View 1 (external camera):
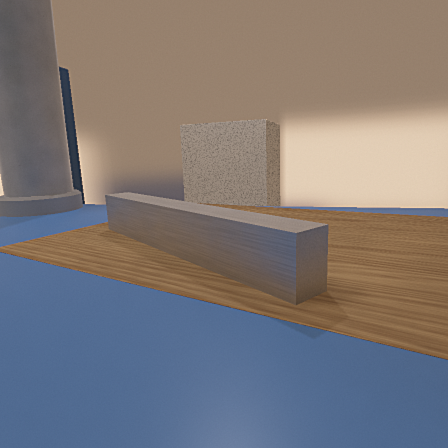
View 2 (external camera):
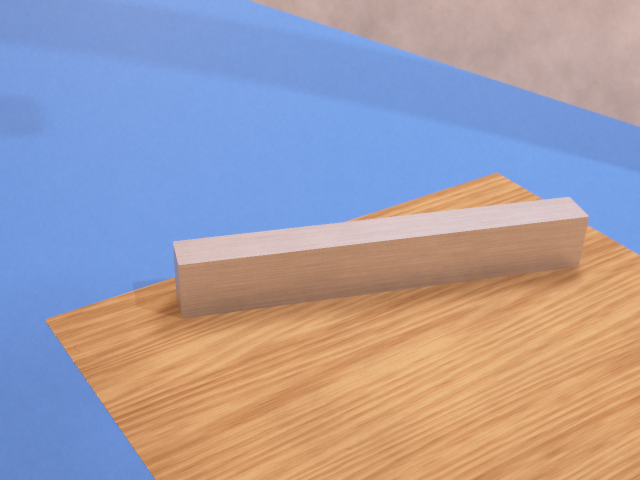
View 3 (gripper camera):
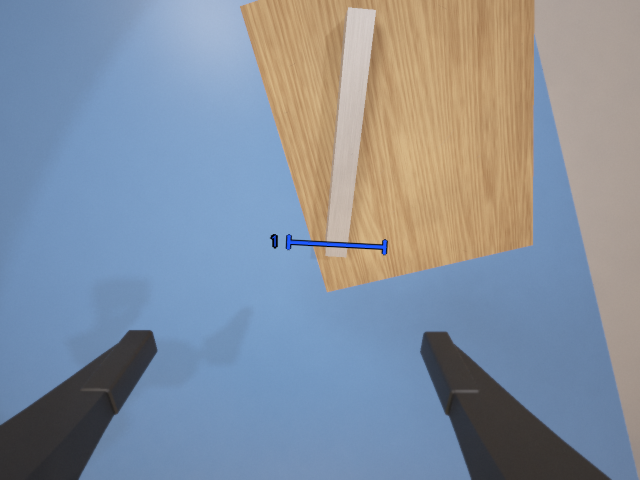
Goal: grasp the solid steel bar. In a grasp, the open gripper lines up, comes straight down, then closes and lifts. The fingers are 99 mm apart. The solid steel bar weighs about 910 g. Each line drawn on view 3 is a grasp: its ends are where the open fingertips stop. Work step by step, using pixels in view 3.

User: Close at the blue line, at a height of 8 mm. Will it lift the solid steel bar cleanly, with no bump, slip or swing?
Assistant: Open fingertips: (288, 242) and (384, 247)
Way in: clear.
The fingers overlap it by 21 mm from their tips.
Width at the pads: 19 mm
Once gripped, the pads press on it head-on.
Weight: about 910 g
Center of mass: (345, 149), 98 mm horizontally from the middle of where it's gripped
That's more twist than the pads can resist.
Answer: No
